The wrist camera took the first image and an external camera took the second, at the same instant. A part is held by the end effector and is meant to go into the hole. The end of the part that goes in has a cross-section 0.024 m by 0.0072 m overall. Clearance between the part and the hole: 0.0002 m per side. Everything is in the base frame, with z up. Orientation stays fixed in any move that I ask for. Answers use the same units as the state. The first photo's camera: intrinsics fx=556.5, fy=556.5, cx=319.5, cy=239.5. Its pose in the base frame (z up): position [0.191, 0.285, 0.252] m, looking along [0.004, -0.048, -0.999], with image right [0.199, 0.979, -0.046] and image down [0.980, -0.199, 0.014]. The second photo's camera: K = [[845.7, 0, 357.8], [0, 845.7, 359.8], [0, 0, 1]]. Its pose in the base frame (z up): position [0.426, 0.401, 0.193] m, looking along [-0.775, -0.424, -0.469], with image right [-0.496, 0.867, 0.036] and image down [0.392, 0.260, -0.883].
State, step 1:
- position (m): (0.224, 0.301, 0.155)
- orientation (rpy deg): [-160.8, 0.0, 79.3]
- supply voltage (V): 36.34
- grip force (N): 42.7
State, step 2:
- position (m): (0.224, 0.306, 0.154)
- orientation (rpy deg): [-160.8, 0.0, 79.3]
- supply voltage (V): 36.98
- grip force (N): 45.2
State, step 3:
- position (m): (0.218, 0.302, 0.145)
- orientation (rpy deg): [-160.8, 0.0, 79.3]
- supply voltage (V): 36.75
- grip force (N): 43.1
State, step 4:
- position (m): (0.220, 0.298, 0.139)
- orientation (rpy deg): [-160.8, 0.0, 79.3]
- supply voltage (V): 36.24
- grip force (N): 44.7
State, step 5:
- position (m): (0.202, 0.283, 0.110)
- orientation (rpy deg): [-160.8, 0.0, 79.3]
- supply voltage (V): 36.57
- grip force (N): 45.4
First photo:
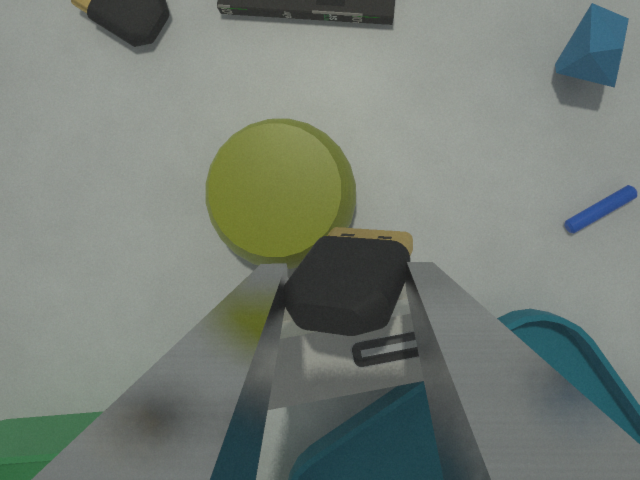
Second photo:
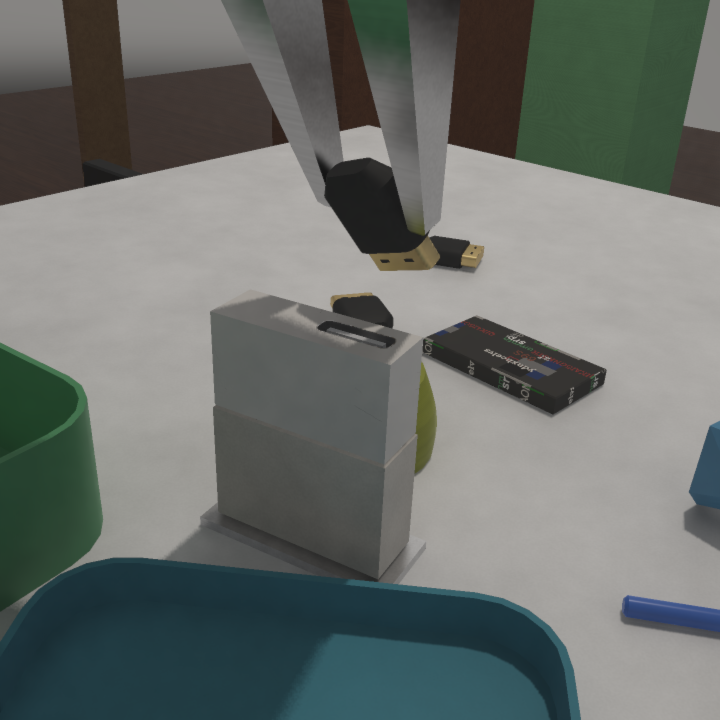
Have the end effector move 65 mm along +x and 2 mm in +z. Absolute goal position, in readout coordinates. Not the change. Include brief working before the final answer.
Now at (0.202, 0.283, 0.110)
Move by (0.065, 0.000, 0.002)
x: 0.202 + 0.065 = 0.267
y: 0.283 + 0.000 = 0.283
z: 0.110 + 0.002 = 0.112
=> (0.267, 0.283, 0.112)
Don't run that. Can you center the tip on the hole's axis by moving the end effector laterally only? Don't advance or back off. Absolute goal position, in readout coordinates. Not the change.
(0.236, 0.283, 0.110)
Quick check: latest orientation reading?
[-160.8, 0.0, 79.3]
